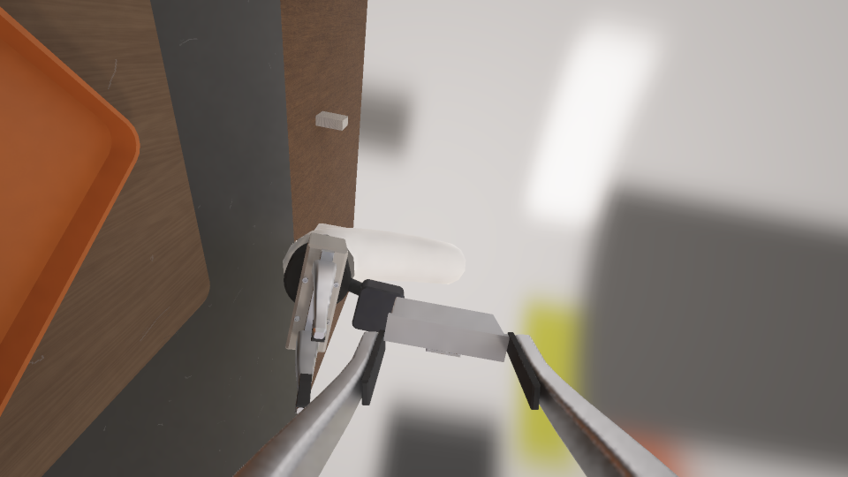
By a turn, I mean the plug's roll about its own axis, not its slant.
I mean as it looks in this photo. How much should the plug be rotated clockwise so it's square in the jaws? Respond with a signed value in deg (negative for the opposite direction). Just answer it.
-10.2
